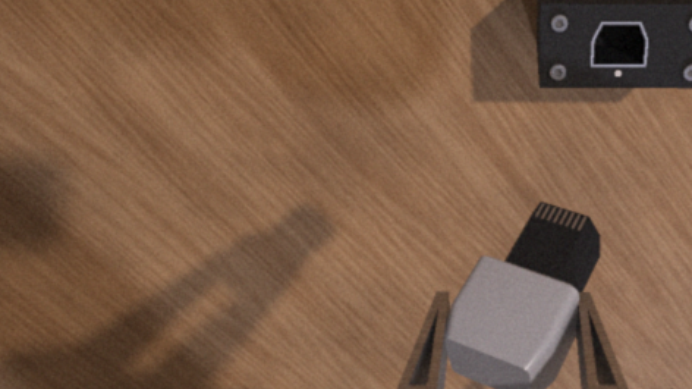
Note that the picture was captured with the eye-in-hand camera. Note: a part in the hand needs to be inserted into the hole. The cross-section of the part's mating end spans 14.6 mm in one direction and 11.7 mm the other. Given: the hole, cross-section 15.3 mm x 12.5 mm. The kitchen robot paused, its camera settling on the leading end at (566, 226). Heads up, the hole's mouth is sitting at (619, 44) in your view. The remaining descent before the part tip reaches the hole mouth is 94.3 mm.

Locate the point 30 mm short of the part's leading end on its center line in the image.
(499, 351)
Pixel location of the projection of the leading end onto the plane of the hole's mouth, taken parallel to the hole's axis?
(548, 56)
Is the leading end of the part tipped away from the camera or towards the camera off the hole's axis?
Towards
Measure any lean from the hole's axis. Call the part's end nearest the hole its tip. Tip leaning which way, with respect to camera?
Toward the camera.
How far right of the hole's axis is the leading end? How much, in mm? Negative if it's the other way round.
-21.3
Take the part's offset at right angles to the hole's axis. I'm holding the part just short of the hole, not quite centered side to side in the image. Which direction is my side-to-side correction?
Rightward.
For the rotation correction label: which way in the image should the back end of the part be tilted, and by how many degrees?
Right, 30°
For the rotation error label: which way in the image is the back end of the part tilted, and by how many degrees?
Left, 30°
